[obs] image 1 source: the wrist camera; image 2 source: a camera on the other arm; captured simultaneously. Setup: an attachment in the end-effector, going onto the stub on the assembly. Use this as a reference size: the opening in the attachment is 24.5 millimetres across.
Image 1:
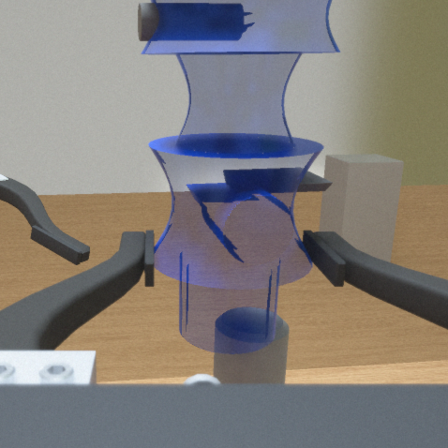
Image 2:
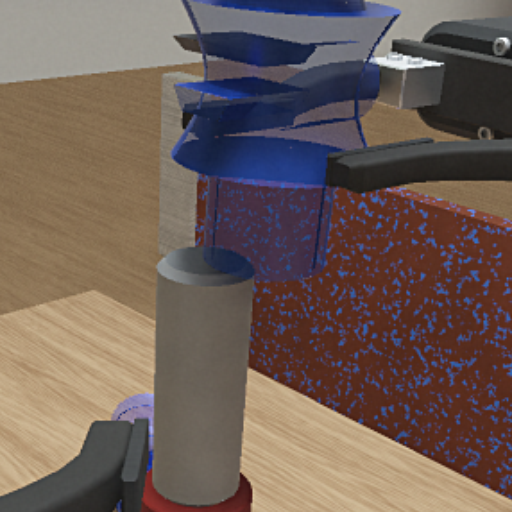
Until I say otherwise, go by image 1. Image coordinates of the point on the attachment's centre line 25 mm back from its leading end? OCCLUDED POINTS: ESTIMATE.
(229, 251)
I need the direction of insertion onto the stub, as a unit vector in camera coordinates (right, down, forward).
[0.00, 0.96, 0.29]
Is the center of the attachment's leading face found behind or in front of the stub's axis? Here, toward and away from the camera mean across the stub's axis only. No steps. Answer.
In front
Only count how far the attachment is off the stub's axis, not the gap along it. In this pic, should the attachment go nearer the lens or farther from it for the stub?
Farther
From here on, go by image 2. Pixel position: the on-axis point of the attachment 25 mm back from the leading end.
(274, 152)
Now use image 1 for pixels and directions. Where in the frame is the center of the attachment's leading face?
(226, 329)
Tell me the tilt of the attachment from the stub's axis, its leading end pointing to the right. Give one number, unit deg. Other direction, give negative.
0.0
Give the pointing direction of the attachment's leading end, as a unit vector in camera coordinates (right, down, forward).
[0.01, 0.95, 0.31]
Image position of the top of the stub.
(252, 319)
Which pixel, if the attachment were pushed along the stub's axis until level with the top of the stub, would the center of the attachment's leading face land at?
(226, 333)
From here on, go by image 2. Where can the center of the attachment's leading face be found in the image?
(263, 260)
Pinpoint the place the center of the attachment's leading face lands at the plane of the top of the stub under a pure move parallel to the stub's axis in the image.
(263, 265)
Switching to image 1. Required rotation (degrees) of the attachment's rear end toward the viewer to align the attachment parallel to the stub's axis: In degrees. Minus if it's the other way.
-1.4
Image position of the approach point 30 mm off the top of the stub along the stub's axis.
(257, 229)
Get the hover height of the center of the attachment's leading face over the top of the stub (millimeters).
1.3 mm
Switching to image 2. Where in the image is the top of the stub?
(206, 260)
